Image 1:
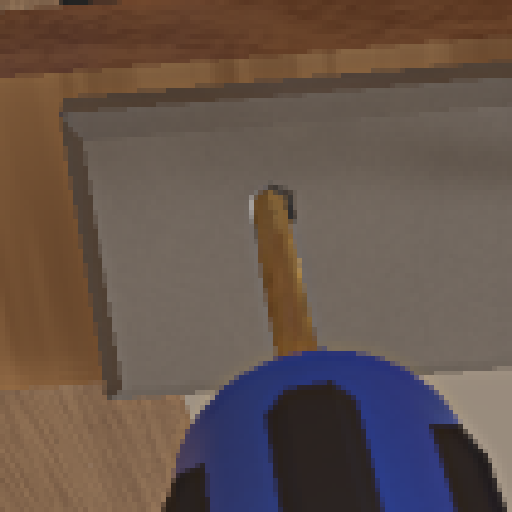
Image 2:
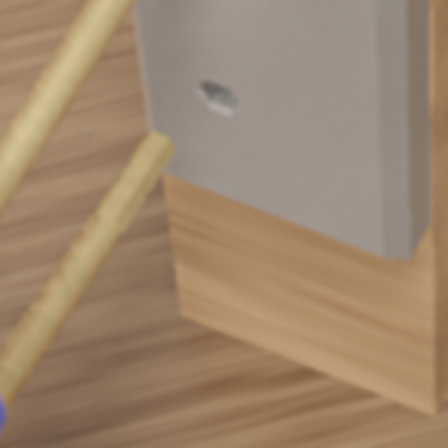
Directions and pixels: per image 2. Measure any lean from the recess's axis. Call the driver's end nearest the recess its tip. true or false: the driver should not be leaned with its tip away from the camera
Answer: true
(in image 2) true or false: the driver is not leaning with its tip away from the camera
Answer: false
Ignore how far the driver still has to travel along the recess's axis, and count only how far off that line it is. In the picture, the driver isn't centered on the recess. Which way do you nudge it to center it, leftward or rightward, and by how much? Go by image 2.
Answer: Rightward, 2.2 mm
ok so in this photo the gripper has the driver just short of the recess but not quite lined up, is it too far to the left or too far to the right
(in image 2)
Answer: too far to the left
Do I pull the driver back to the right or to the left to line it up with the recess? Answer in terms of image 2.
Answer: right
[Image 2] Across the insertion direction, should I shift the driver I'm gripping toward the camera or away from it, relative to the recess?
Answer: I should shift it toward the camera.
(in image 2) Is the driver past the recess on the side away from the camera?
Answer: Yes
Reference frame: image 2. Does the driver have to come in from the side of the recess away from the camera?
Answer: Yes
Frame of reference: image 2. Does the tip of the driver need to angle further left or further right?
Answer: Further left
